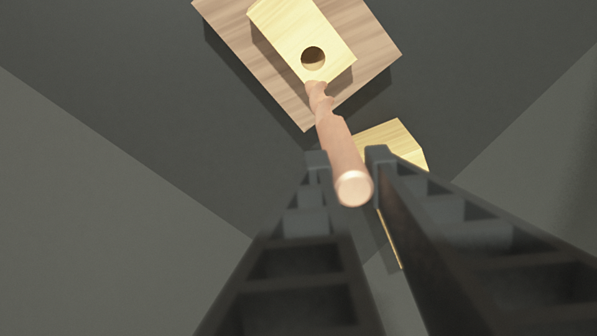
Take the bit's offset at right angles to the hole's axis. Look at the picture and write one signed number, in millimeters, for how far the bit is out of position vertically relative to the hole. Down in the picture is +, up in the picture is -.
+5.7 mm

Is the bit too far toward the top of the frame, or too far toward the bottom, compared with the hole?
Too far toward the bottom

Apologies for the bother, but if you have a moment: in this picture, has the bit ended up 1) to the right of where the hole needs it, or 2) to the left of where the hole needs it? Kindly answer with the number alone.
2
